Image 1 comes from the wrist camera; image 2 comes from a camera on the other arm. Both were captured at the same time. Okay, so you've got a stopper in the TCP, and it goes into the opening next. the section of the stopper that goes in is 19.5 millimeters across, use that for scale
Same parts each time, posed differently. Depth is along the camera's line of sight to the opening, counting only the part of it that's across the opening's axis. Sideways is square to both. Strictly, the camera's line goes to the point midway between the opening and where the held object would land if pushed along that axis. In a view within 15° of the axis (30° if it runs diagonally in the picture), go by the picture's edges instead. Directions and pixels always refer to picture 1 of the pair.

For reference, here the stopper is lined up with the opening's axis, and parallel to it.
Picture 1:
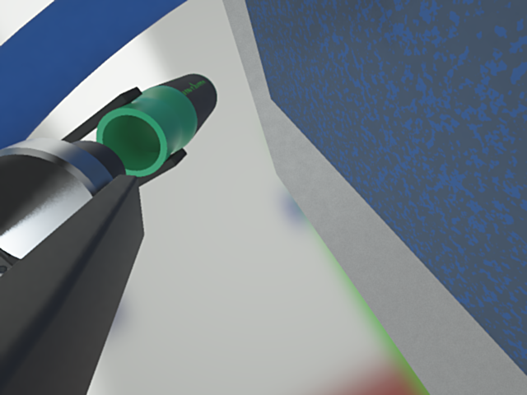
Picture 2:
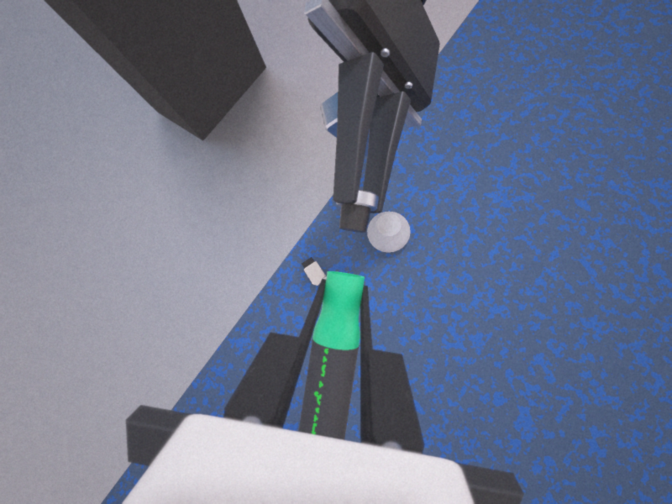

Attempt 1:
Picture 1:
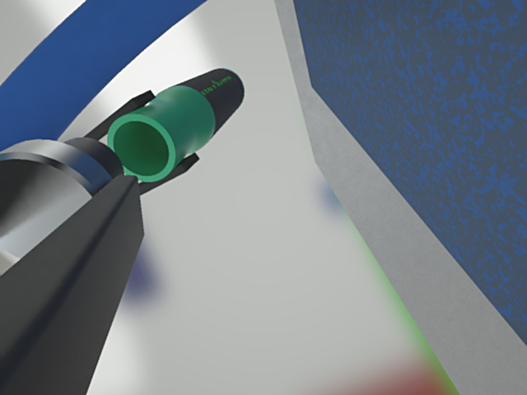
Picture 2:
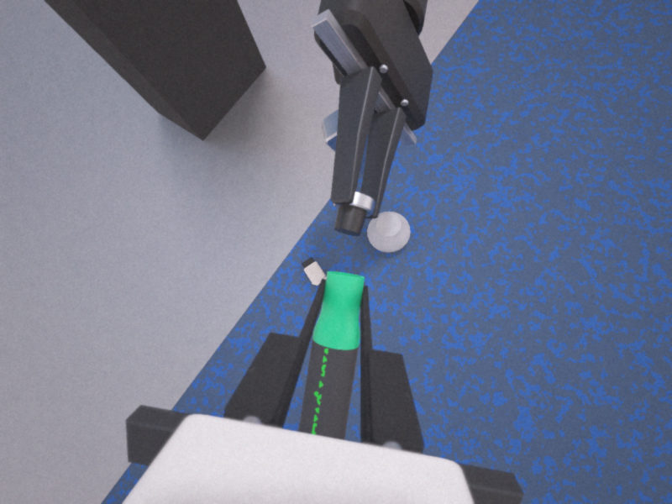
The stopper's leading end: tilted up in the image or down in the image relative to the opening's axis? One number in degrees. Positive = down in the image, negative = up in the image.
-6
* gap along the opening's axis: 2.76 cm

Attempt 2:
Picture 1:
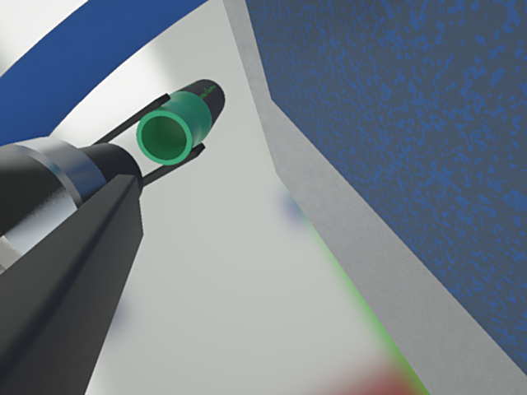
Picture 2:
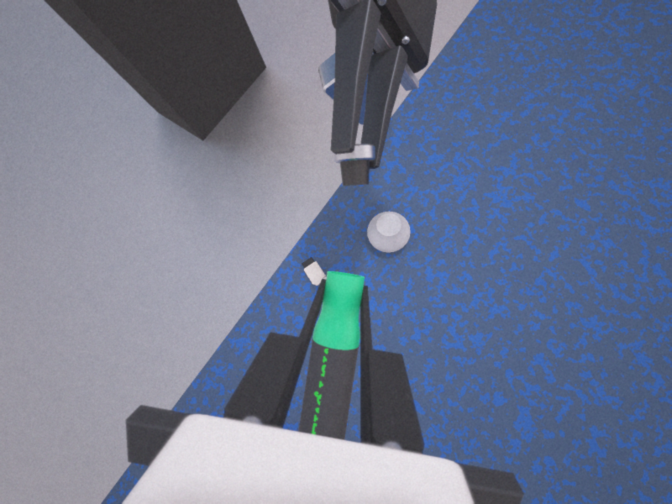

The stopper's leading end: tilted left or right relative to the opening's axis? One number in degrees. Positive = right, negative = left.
18
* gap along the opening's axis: 6.05 cm

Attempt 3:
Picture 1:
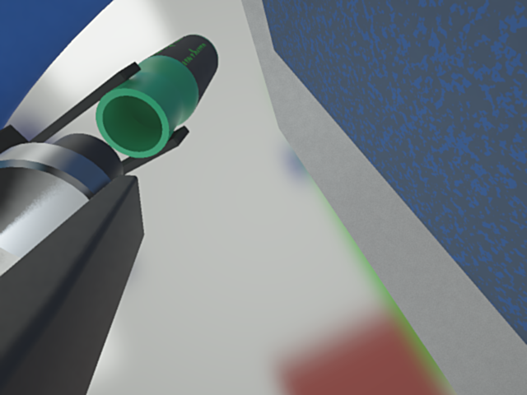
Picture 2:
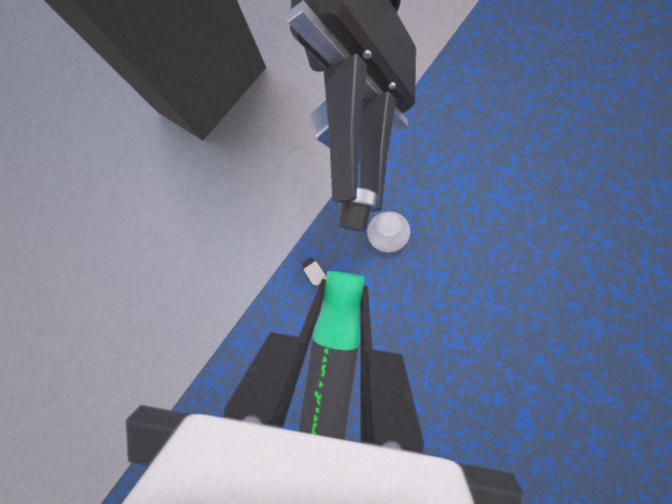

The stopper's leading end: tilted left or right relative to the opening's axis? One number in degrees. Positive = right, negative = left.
-2
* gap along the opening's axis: 3.00 cm

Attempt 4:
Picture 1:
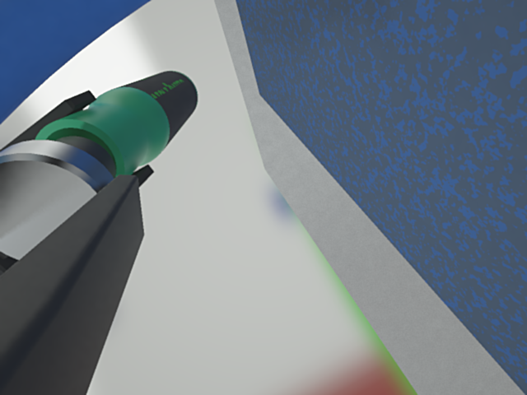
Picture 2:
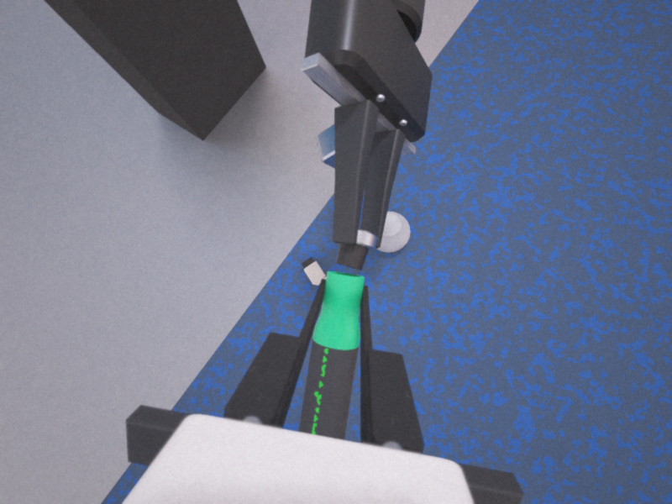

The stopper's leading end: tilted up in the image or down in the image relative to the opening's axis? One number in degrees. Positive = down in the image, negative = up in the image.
-7
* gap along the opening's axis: 0.50 cm

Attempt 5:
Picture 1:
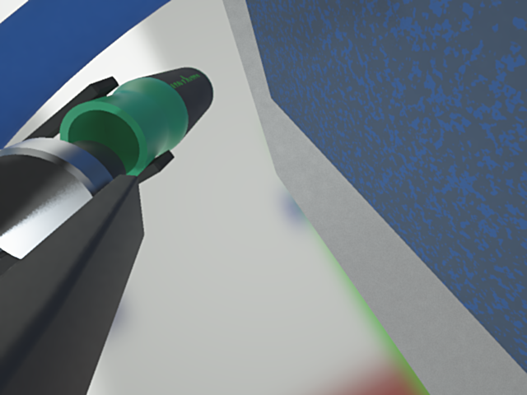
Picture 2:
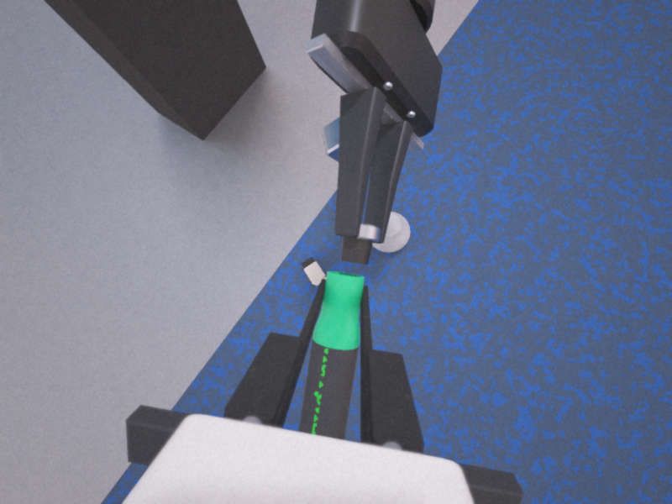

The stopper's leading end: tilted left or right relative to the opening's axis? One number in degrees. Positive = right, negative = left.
0
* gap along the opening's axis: 0.86 cm
